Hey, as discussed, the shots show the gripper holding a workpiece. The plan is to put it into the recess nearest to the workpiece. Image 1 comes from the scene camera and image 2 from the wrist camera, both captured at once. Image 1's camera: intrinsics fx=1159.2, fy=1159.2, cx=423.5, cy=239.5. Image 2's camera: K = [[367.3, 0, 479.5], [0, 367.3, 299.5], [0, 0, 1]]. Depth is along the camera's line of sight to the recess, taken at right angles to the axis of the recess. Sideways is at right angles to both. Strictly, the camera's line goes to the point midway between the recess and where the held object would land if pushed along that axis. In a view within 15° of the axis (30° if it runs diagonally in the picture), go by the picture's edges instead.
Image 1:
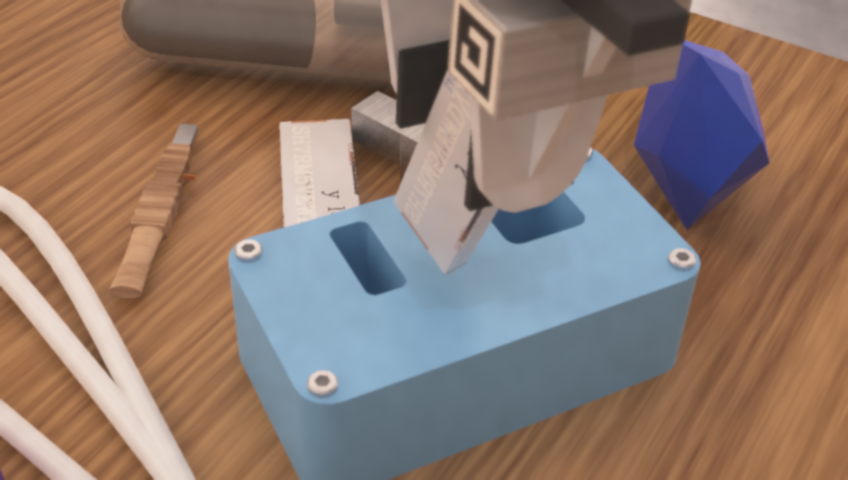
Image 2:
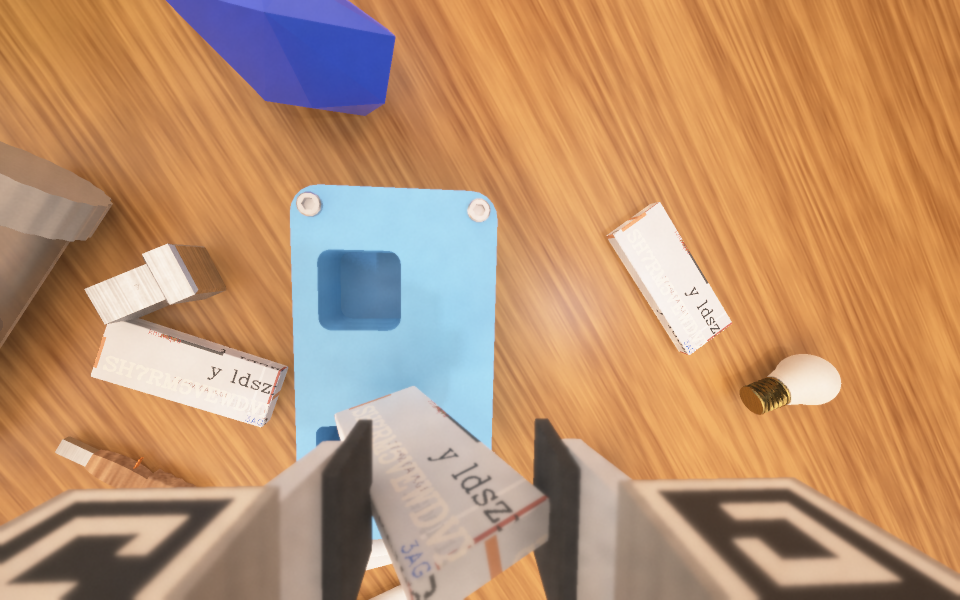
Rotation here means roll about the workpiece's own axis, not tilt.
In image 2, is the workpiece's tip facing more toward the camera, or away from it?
away

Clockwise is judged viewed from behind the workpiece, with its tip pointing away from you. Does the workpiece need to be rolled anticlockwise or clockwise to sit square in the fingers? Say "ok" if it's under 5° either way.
clockwise

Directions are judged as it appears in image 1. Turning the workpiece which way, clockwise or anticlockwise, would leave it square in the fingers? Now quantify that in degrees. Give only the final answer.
clockwise, 11°

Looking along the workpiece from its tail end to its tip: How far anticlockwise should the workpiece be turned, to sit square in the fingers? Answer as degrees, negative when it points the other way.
-11

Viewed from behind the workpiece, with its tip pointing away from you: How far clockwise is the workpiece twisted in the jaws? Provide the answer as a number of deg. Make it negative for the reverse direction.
-11
